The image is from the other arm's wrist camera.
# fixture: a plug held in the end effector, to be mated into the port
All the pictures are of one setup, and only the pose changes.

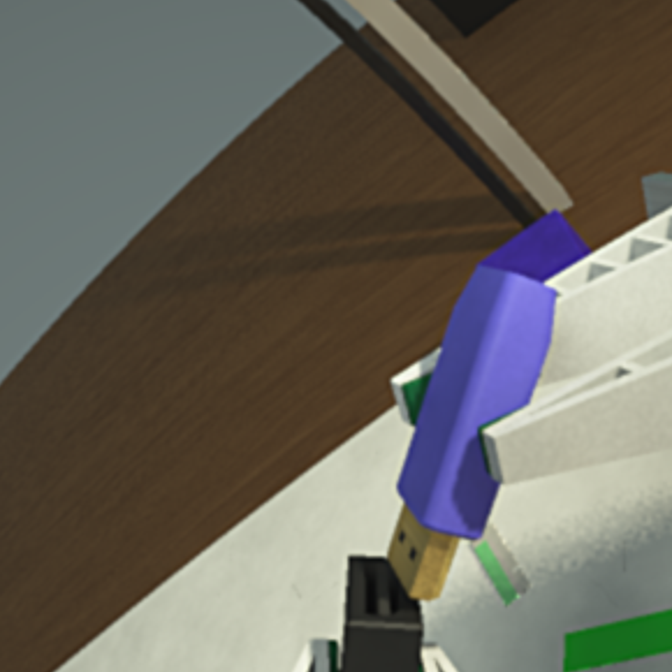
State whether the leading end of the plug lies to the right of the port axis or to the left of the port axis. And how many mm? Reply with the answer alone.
right, 3.6 mm

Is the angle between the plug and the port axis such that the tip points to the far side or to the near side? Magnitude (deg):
near side, 9°

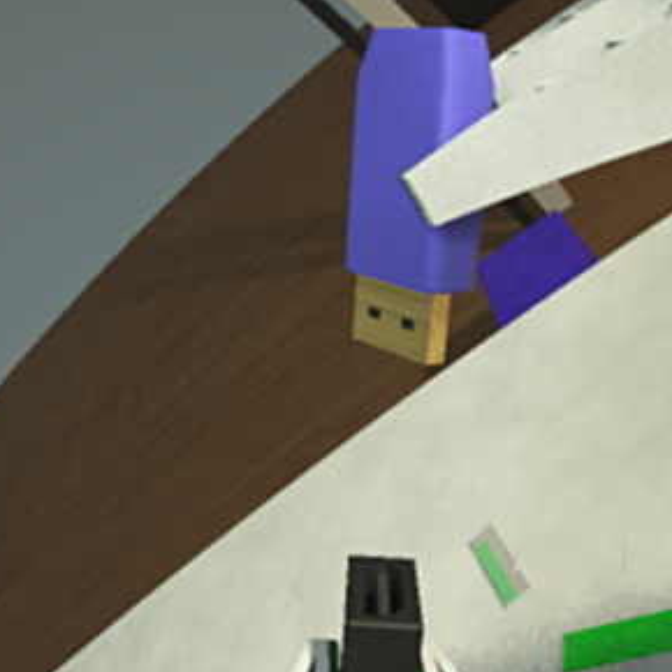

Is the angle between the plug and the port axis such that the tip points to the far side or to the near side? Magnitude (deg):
far side, 2°

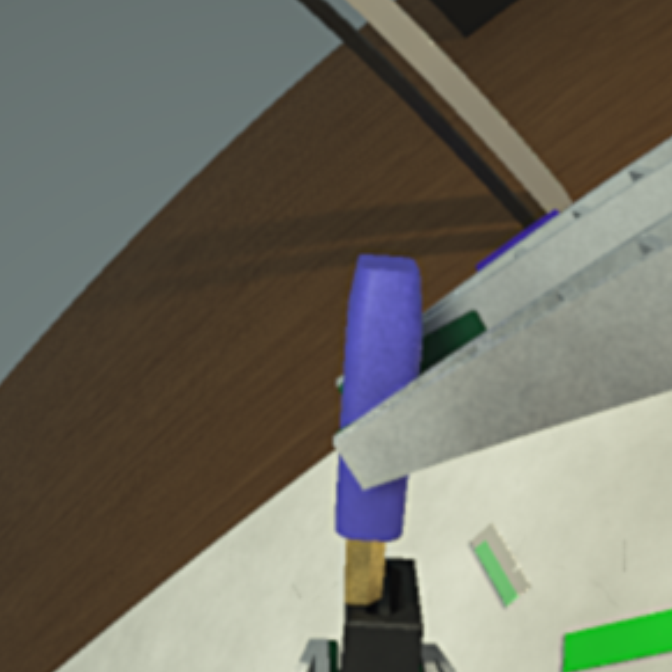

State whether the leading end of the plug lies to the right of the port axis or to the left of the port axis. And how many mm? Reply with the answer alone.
left, 2.8 mm

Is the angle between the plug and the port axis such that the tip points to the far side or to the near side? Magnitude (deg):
near side, 1°

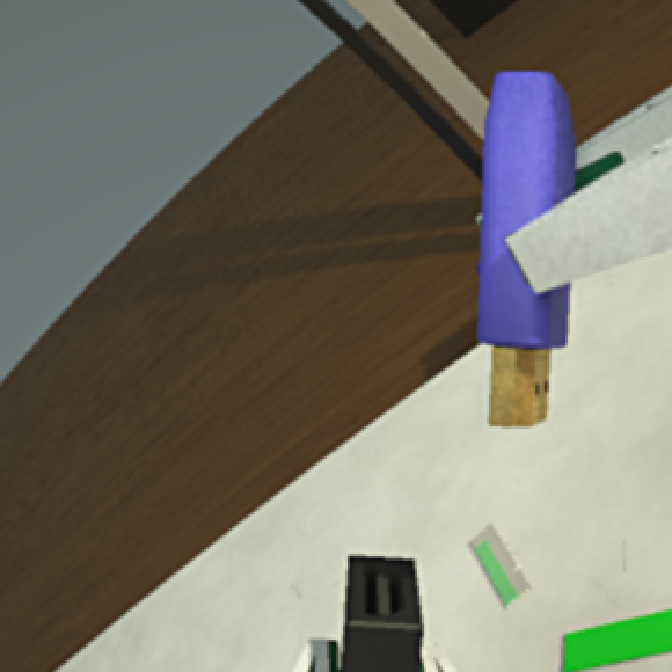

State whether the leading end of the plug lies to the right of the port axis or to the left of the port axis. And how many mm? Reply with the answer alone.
right, 14.0 mm

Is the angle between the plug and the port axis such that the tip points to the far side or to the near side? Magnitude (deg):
near side, 11°

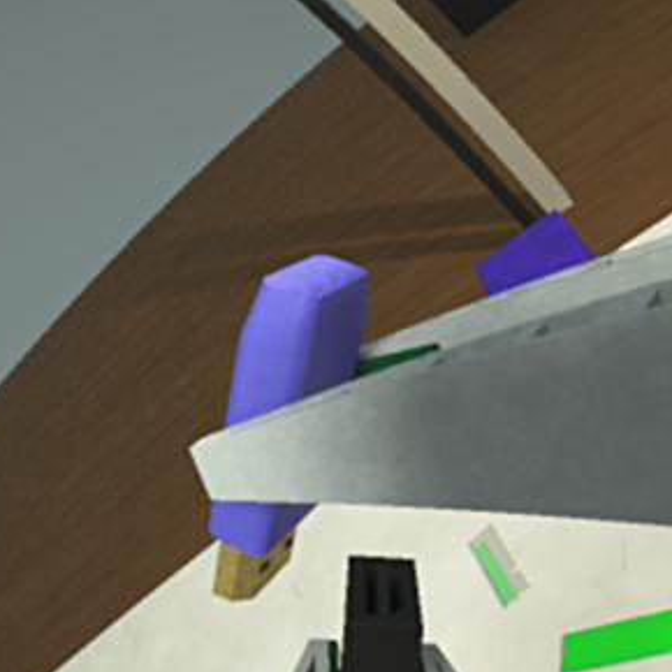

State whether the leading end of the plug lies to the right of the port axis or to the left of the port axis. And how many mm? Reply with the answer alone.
left, 16.2 mm

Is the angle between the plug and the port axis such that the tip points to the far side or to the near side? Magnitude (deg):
far side, 10°

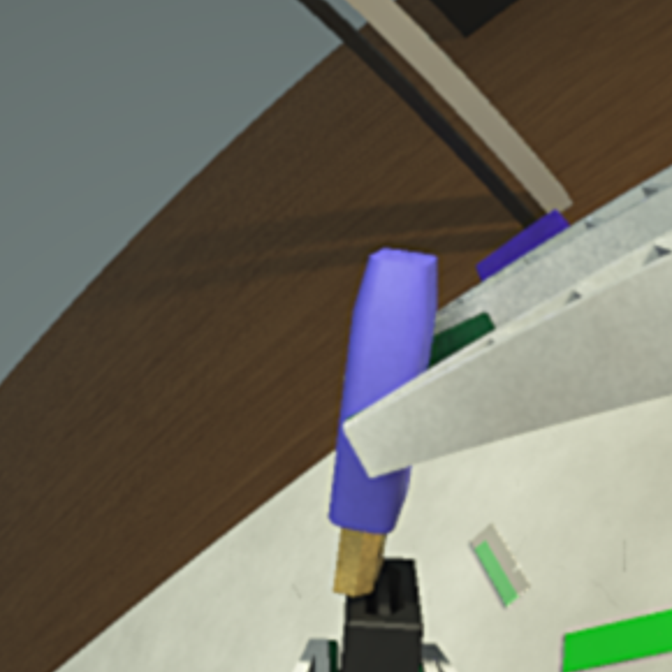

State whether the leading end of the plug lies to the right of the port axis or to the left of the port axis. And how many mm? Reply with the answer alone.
left, 3.2 mm

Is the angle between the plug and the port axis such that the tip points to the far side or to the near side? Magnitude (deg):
near side, 2°

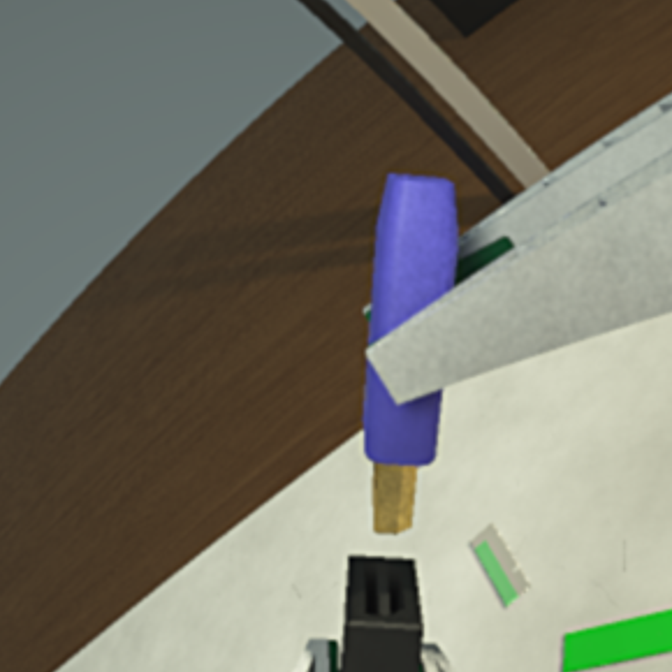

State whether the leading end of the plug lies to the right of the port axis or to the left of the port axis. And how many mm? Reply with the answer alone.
0.0 mm

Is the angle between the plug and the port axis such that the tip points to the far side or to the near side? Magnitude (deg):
0°

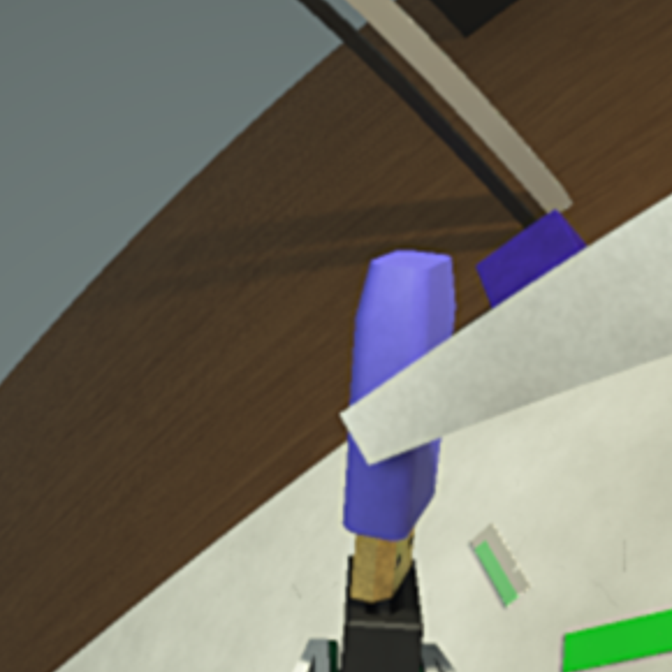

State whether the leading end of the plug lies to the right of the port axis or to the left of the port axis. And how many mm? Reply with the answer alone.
0.0 mm

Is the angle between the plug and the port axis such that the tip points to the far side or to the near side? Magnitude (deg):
0°
